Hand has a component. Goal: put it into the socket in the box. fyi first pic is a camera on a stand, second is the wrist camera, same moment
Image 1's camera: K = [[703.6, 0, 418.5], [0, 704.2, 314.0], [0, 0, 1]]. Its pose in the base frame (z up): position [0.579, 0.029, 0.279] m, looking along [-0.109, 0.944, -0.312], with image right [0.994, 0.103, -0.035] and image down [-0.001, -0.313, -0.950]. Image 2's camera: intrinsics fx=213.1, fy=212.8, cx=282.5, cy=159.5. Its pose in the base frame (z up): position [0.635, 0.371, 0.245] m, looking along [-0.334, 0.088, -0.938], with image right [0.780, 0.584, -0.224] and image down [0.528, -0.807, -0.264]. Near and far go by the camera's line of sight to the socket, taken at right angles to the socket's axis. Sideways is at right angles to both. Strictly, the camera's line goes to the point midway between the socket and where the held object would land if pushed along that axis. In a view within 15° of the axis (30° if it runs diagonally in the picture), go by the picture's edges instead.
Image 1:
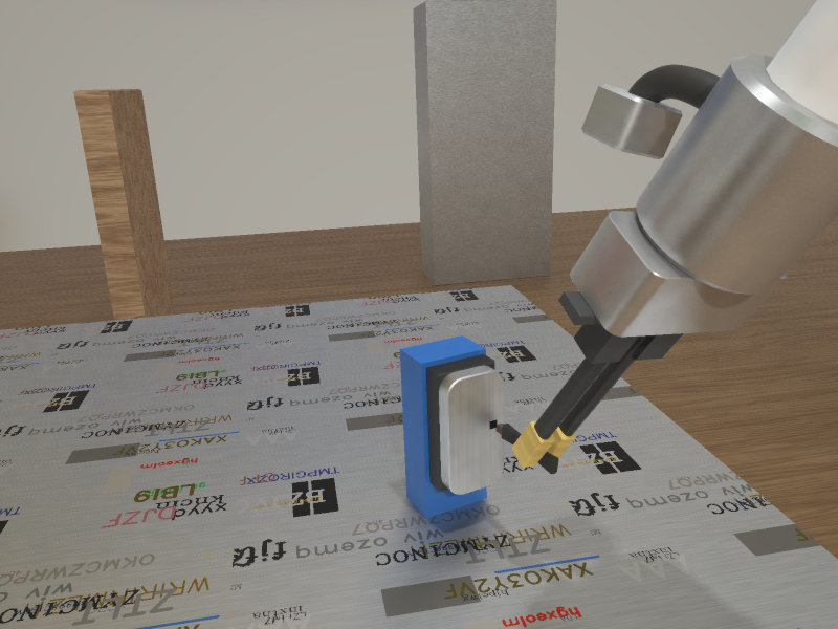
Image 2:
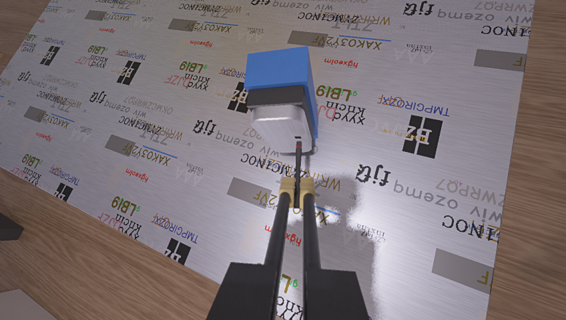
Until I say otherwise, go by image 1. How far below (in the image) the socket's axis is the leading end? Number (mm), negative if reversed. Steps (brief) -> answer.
Leading end at [498, 426], socket at [493, 424]
Gap along the axis ≈ 3.8 mm
Pushed straight in, it lands at [494, 423]
Its miss has a component of 1.6 px up in the image
Scale that way ≈ 1.68 px/mm
Offset = 1.6 / 1.68 = 1.0 mm
Answer: -1.0

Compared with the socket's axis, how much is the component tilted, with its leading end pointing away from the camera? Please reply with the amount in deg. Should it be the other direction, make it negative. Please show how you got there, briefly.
Leading end at [498, 426]
50 mm back along its center line: [551, 463]
If it were straight, that would be at [551, 463]
The difference has a component of 0.0 px closer to the camera
At about 1.32 px/mm, that's 0.0 / 1.32 = 0.0 mm
Its rear end leans asin(0.0 / 50) = 0° that way
Answer: 0

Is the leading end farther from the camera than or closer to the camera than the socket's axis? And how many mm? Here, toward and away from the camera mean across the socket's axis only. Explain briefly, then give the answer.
Image 1: leading end at [498, 426], socket at [493, 424]
Image 2: leading end at [299, 141], socket at [297, 137]
Let g be the gap along the axis, d the offset away from image 1's camera, and s the offset downward in image 1
s ≈ -0.9 mm
In image 1 it looks 3.0 mm out along the axis: 0.67 g + 0.74 d = 3.0
In image 2 it looks 3.4 mm out along the axis: 0.93 g + 0.2 d + 0.3 s = 3.4
Solving: g = 3.8 mm, d = 0.6 mm
Answer: Farther, 0.6 mm

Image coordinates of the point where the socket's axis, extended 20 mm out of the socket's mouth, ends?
[512, 438]

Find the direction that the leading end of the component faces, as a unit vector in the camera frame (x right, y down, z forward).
[-0.46, -0.26, 0.85]

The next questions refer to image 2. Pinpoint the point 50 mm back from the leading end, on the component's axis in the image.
[296, 204]

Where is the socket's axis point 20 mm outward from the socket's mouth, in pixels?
[297, 161]

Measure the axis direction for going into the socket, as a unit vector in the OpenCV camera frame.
[0.05, -0.96, 0.26]

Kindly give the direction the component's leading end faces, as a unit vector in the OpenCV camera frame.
[0.05, -0.96, 0.26]

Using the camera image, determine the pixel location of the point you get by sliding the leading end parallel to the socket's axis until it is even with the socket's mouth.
[299, 137]
